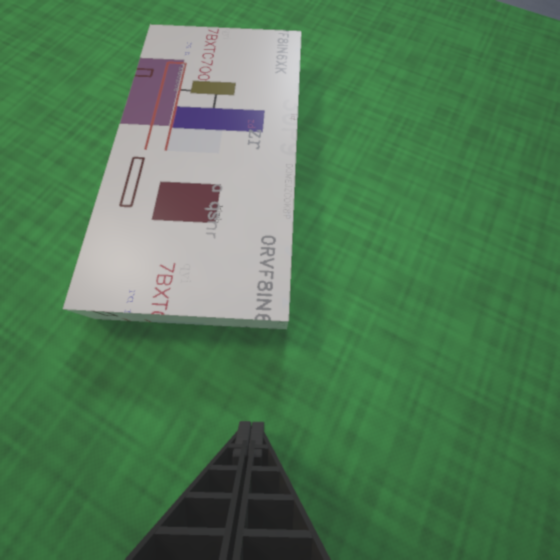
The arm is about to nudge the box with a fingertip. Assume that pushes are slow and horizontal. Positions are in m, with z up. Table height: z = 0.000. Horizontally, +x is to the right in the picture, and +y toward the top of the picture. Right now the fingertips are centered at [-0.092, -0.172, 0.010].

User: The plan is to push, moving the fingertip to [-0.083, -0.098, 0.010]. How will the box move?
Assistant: It slides, and turns counterclockwise by about 10° (seen from above).

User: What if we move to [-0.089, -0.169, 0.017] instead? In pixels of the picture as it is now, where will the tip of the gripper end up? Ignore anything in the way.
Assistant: [257, 425]

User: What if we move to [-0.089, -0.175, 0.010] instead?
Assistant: [258, 436]
